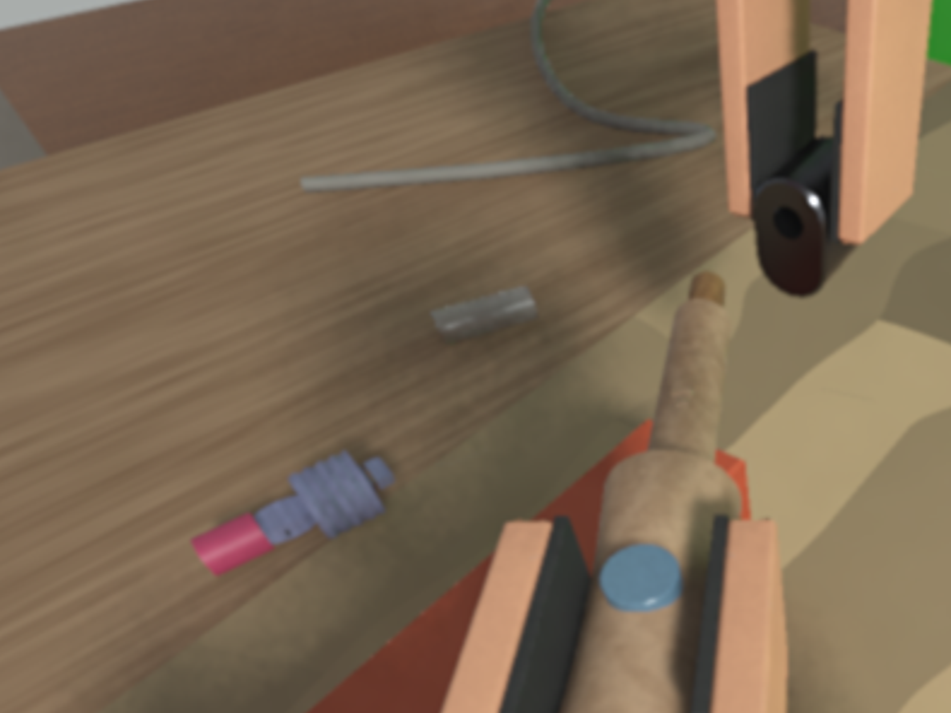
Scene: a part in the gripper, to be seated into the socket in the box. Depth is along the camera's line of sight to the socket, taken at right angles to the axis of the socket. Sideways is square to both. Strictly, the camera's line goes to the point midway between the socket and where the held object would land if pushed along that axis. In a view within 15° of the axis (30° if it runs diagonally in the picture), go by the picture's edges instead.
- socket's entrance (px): [788, 223]
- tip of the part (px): [708, 286]
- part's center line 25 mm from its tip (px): [690, 400]
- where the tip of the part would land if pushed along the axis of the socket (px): [786, 210]
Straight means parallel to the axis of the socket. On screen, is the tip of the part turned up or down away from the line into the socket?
up
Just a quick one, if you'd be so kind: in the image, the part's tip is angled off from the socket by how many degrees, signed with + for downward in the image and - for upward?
-18°
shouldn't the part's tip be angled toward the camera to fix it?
yes
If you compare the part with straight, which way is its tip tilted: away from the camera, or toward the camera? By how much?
Away from the camera, 19 degrees
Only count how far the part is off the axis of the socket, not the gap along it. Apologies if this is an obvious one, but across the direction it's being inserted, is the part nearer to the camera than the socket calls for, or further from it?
nearer
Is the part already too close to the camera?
Yes
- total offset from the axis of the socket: 2.1 mm
